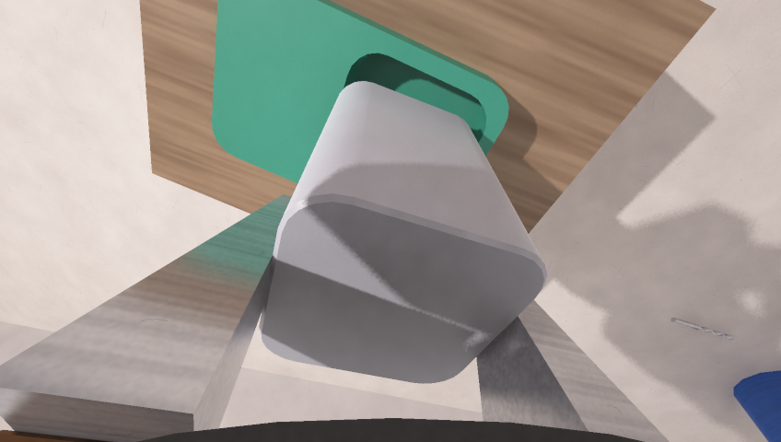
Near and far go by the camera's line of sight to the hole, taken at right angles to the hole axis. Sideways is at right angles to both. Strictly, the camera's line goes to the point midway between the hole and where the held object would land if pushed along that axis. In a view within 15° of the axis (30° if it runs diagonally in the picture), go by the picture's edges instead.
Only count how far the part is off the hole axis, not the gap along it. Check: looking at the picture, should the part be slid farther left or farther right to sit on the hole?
Farther right
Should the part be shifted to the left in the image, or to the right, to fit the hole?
It should be shifted to the right.
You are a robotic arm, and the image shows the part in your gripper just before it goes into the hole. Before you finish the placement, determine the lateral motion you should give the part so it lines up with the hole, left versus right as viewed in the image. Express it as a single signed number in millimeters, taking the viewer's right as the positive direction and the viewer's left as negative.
+0.7 mm
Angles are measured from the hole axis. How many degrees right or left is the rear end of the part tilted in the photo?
10° right.
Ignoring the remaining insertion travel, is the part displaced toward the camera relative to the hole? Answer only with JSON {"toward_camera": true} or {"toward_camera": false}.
{"toward_camera": false}
